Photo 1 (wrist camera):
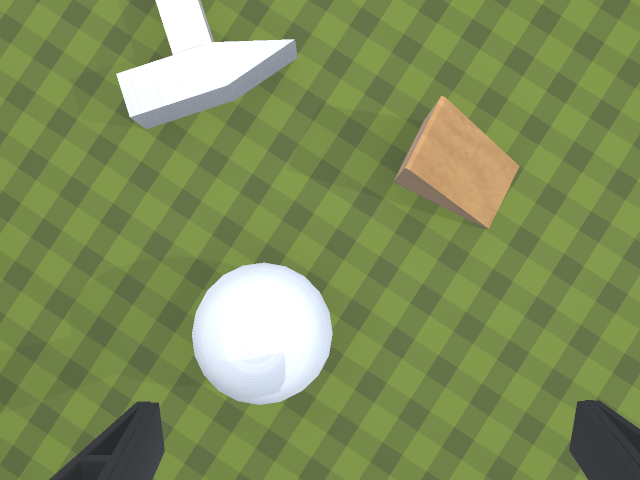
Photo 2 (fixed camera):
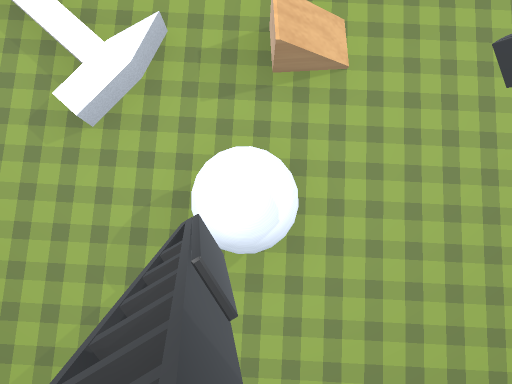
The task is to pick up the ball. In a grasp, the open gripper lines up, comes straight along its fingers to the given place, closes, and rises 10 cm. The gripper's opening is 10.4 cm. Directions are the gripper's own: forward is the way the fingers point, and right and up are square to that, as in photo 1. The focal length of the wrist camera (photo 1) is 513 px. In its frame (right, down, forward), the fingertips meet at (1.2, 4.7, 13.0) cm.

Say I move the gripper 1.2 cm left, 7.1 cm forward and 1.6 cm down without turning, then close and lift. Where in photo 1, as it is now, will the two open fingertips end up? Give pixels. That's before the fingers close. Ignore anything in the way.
(189, 345) and (452, 344)

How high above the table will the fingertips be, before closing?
3.6 cm

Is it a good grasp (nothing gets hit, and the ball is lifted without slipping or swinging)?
Yes.
